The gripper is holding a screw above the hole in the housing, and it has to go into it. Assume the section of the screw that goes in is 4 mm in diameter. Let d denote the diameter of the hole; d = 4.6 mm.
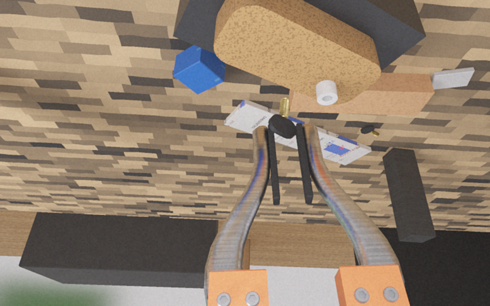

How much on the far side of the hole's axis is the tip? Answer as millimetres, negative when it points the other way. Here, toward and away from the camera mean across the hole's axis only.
-16.2
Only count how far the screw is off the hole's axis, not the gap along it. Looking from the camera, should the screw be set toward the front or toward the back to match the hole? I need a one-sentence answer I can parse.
It should be set toward the back.
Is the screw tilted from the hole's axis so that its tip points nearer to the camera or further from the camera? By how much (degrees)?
further, 8 degrees
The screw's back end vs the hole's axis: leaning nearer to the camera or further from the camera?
nearer
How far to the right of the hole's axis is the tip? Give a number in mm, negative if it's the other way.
-18.7
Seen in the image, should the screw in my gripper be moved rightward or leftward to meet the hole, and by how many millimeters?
Rightward, 18.7 mm
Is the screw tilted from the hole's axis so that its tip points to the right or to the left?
right
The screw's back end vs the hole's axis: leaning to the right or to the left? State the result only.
left
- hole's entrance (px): (327, 99)
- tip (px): (285, 100)
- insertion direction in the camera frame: [0.02, -0.86, 0.50]
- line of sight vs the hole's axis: 52 degrees
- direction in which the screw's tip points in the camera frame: [0.14, -0.79, 0.60]
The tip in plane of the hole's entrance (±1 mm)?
no
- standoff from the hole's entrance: 11.0 mm
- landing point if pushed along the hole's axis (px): (284, 81)
